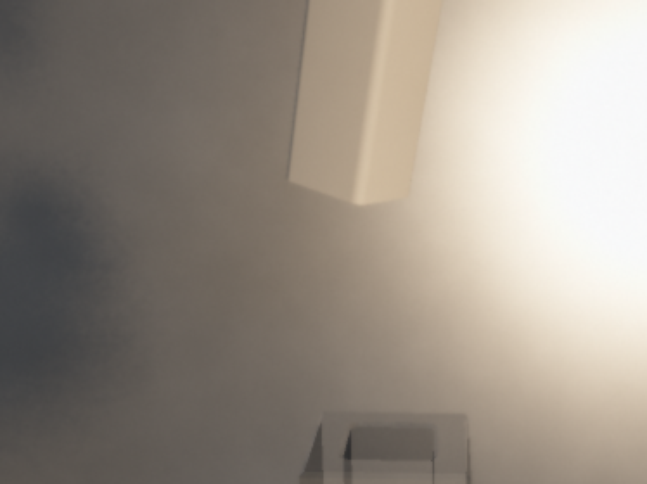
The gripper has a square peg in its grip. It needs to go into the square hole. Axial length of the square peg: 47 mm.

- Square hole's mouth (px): (390, 440)
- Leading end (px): (348, 187)
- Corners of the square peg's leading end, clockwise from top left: (281, 178), (339, 171), (412, 196), (358, 205)
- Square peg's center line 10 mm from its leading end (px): (366, 63)
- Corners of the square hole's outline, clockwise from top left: (350, 422), (434, 424), (433, 459), (341, 457)
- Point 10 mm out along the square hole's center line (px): (389, 337)
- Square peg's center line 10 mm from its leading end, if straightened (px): (345, 60)
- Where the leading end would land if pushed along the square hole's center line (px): (354, 437)
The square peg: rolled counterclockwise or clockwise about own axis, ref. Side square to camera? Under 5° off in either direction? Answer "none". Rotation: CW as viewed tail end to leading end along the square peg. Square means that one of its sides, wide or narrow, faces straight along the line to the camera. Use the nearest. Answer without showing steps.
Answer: Clockwise
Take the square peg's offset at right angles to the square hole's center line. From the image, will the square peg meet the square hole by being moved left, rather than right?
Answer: No
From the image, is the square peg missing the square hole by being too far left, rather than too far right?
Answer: Yes
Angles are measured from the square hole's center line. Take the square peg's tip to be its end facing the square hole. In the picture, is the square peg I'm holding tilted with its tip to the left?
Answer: Yes
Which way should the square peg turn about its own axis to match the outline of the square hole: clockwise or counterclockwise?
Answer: Counterclockwise
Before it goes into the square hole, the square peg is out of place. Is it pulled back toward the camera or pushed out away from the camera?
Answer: Pushed out
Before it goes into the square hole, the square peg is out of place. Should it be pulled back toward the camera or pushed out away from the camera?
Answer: Pulled back
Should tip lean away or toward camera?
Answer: toward
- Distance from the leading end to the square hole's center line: 3.4 mm
